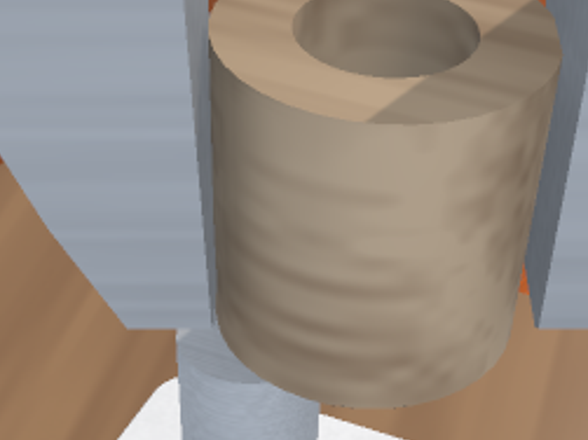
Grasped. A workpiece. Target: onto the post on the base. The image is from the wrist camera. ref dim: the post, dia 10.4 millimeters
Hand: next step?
Shift the workpiece 8 mm to the left. Then push it straight on.

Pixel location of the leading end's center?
(363, 313)

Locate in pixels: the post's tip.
(249, 335)

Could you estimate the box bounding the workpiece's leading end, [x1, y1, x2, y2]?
[216, 227, 510, 412]

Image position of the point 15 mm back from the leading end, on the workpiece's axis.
(379, 111)

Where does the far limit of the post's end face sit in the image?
(253, 290)

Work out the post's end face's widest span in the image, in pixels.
147 px

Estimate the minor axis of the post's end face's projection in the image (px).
93 px

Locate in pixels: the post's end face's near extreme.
(245, 383)

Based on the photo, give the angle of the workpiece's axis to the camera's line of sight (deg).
53°

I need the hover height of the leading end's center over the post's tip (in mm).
2 mm

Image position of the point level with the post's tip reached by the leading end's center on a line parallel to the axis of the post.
(361, 336)

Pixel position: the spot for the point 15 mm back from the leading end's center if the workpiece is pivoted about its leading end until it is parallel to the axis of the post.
(379, 111)
